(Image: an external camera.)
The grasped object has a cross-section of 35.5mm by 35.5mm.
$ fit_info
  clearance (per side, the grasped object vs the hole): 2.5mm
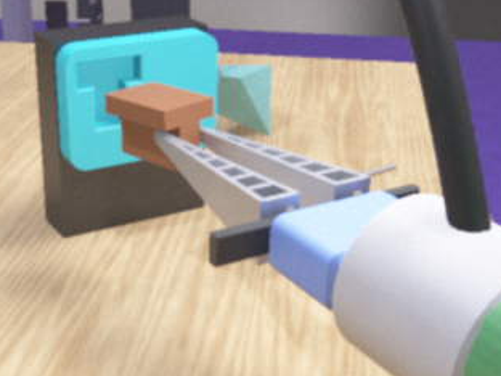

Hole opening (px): [110, 94]
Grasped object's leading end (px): [130, 118]
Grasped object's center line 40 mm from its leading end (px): [181, 134]
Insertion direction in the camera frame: [-0.49, -0.37, 0.79]
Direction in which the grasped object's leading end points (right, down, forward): [-0.71, -0.27, 0.65]
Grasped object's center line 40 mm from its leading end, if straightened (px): [164, 141]
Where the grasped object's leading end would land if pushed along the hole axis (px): [106, 103]
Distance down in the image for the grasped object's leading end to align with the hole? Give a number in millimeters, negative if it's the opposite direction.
-5
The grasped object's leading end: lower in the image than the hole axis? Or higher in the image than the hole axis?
Lower
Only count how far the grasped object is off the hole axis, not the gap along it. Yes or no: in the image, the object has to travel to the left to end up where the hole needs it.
No
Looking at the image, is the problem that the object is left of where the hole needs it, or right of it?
It's left of it.
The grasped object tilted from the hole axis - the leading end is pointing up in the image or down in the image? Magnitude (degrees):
Down, 2 degrees
